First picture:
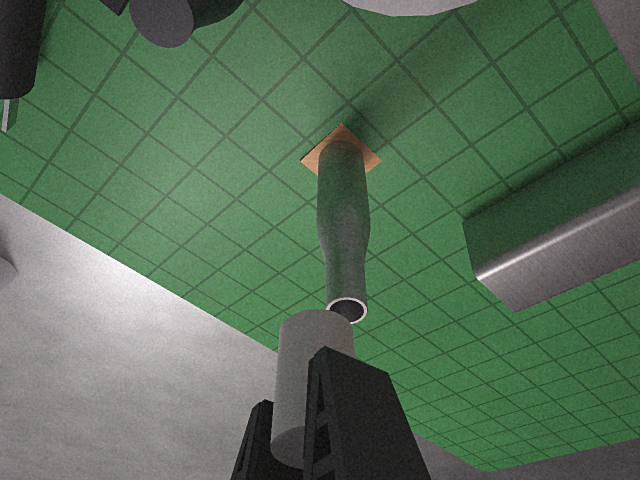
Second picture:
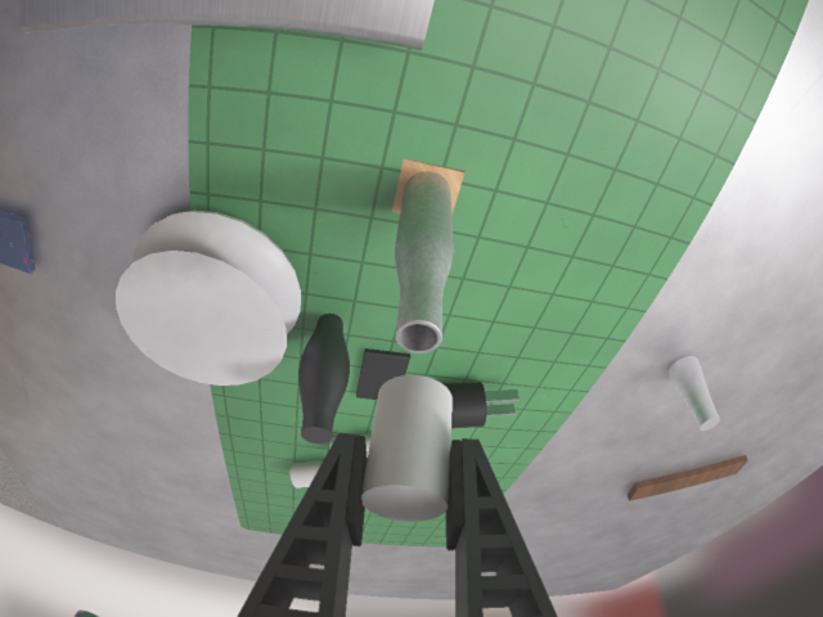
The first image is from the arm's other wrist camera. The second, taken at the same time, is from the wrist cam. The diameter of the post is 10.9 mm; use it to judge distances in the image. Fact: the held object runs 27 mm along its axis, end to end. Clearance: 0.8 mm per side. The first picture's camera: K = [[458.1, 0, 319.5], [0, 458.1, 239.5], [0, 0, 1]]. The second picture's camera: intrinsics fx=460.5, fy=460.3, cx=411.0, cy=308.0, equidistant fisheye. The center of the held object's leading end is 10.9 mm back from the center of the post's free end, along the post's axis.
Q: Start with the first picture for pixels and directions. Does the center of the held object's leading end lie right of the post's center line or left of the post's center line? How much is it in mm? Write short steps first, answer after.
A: Leading end at (316, 333), post at (346, 311)
Gap along the axis ≈ 10.9 mm
Pushed straight on, it lands at (317, 298)
Its miss has a component of 29.0 px left
Scale that way ≈ 3.97 px/mm
Offset = 29.0 / 3.97 = 7.3 mm
Answer: left, 7.3 mm

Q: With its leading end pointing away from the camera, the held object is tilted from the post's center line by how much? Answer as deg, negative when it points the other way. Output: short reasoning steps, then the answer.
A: Leading end at (316, 333)
10 mm back along its center line: (316, 369)
If it were straight, that would be at (315, 370)
The difference has a component of 0.6 px toward the camera
At about 2.7 px/mm, that's 0.6 / 2.7 = 0.2 mm
Its back end leans asin(0.2 / 10) = 1° that way, so its leading end points away from the camera
Answer: 1

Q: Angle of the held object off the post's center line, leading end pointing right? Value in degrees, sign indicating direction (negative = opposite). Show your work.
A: Leading end at (316, 333)
10 mm back along its center line: (316, 369)
If it were straight, that would be at (315, 370)
The difference has a component of 1.0 px right
At about 4.67 px/mm, that's 1.0 / 4.67 = 0.2 mm
Its back end leans asin(0.2 / 10) = 1° that way, so its leading end points left
Answer: -1

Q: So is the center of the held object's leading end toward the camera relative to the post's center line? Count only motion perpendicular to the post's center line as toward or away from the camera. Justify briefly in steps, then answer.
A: The first picture: leading end at (316, 333), post at (346, 311)
The second picture: leading end at (415, 398), post at (418, 338)
Let g be the gap along the axis, d the offset away from the first picture's camera, and s the offset to the right in the first picture
s ≈ -7.3 mm
In the first picture it looks 4.7 mm out along the axis: 0.76 g + 0.65 d + 0.03 s = 4.7
In the second picture it looks 14.0 mm out along the axis: 0.7 g - 0.41 d - 0.58 s = 14.0
Solving: g = 10.9 mm, d = -5.2 mm
Answer: yes
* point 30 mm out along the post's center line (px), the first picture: (350, 423)
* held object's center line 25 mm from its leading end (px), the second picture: (404, 495)
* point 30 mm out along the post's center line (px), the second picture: (411, 448)
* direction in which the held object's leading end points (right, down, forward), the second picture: [0.09, -0.65, 0.75]
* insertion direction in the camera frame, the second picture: [0.05, -0.66, 0.75]
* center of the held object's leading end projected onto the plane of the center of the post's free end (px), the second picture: (417, 363)

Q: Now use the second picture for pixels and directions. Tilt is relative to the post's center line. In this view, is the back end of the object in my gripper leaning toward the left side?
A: Yes

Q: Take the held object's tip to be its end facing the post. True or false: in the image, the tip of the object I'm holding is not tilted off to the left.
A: True
